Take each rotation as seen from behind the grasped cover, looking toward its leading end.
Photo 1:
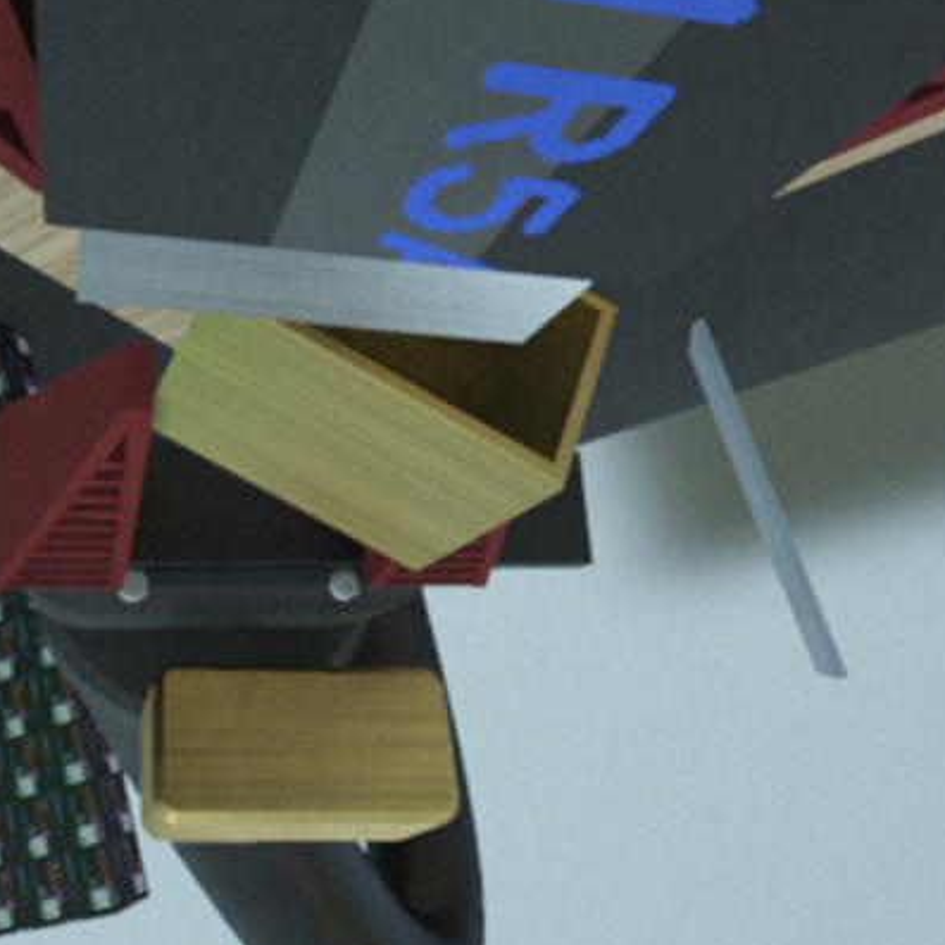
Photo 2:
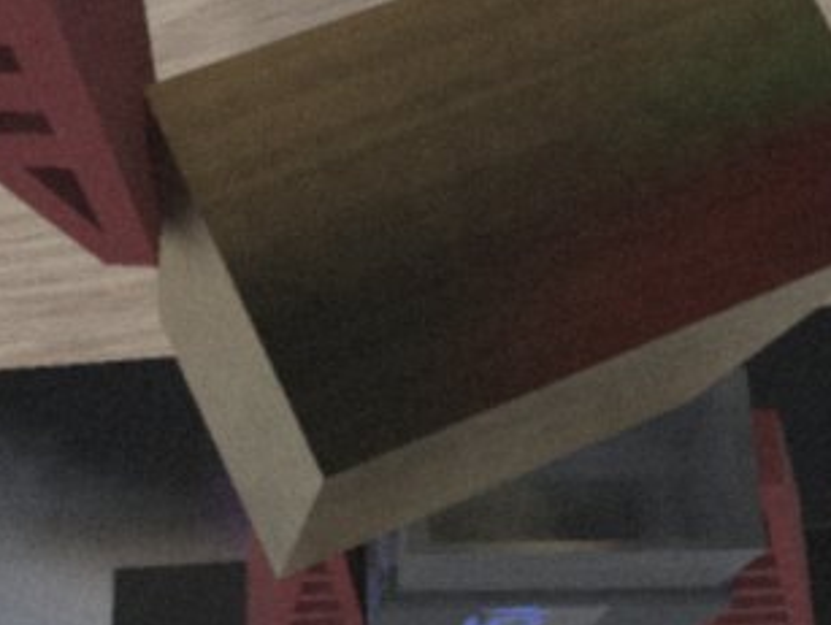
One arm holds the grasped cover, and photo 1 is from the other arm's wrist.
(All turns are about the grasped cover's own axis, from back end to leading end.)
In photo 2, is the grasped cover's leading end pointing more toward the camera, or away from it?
away
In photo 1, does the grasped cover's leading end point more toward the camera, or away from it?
toward
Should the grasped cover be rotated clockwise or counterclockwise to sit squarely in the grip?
clockwise
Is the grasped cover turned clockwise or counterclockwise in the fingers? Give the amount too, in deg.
counterclockwise, 27°
